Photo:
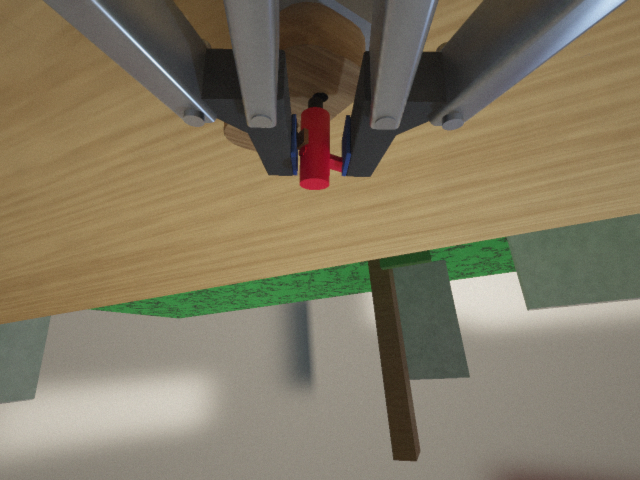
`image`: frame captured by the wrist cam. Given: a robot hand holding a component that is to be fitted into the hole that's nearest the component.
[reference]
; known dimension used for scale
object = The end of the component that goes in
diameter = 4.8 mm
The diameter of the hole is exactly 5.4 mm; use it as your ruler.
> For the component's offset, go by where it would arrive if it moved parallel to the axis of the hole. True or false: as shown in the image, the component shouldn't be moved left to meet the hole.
True
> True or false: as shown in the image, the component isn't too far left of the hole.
False
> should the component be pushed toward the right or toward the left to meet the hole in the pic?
toward the right
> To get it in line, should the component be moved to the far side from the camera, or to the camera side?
To the far side from the camera, 1 mm.
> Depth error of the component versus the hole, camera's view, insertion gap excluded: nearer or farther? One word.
nearer
